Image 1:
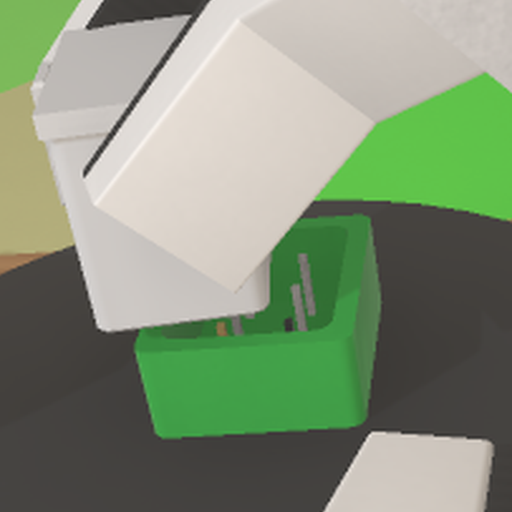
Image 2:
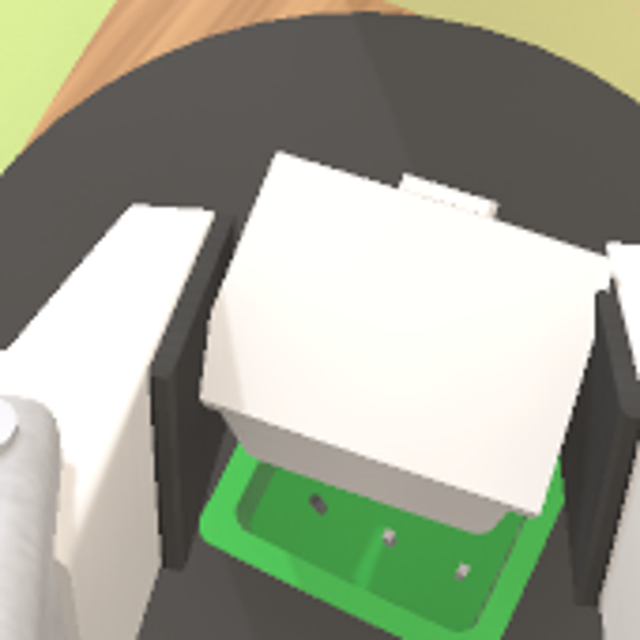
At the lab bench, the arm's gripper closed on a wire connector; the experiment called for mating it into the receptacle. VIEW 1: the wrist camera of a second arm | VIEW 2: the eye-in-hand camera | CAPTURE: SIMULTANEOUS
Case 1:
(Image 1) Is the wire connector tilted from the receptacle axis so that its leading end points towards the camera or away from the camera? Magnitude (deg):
towards, 2 degrees

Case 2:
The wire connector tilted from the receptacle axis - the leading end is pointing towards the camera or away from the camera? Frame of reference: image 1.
towards

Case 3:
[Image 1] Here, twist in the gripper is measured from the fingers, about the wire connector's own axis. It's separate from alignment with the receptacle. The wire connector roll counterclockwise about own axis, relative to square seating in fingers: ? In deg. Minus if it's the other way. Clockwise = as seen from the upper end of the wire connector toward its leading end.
-14

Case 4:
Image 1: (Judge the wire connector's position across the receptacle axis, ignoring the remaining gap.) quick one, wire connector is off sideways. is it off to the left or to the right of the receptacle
to the left

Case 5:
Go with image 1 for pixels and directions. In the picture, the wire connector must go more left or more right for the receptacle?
More right

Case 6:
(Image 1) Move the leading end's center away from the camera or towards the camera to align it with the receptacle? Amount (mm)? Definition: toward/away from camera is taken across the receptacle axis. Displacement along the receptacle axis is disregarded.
away, 1 mm

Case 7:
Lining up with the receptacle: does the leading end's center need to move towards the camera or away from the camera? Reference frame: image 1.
away

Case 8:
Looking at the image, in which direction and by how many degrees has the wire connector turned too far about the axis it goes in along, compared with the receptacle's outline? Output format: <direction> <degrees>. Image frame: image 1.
counterclockwise 7
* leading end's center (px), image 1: (189, 274)
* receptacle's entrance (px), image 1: (258, 279)
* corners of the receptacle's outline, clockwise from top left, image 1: (193, 235), (349, 224), (331, 329), (157, 340)
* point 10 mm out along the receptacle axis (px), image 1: (238, 176)
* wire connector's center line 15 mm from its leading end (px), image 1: (152, 110)
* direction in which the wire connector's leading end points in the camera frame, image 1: [0.11, 0.80, 0.59]
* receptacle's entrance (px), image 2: (392, 488)
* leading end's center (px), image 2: (396, 400)
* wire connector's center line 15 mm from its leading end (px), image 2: (401, 345)
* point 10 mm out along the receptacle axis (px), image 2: (389, 465)
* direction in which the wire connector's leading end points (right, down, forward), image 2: [0.03, 0.30, 0.95]
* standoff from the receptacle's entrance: 2 mm
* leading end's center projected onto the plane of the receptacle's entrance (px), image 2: (397, 407)
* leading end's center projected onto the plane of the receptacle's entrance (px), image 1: (193, 296)
